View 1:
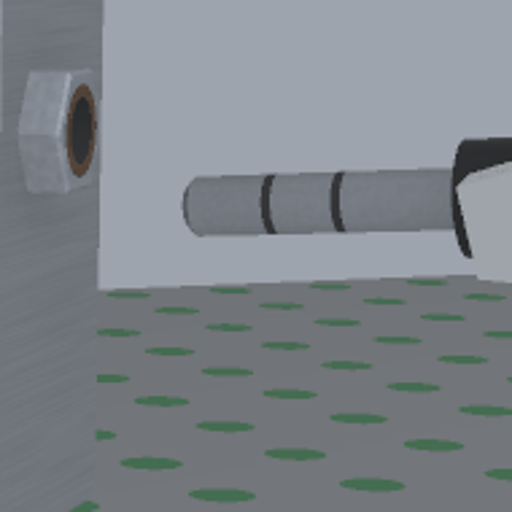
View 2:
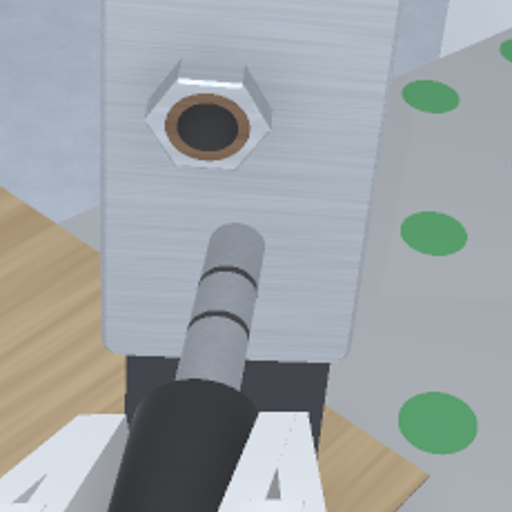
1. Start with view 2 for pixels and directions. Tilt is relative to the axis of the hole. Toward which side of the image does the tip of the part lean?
Right

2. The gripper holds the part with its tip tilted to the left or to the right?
The tip is tilted to the right.

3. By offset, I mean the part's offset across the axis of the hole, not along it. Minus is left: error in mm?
4.9 mm

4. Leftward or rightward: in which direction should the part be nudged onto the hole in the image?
Leftward

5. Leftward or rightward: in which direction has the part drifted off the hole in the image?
Rightward

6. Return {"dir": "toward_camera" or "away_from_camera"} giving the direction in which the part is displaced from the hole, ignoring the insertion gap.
{"dir": "away_from_camera"}

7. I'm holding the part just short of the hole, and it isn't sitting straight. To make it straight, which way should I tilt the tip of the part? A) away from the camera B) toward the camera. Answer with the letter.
B

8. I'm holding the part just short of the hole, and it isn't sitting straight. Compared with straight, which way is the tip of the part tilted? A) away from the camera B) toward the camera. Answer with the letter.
A

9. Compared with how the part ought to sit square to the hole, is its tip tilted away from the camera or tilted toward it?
Away from the camera
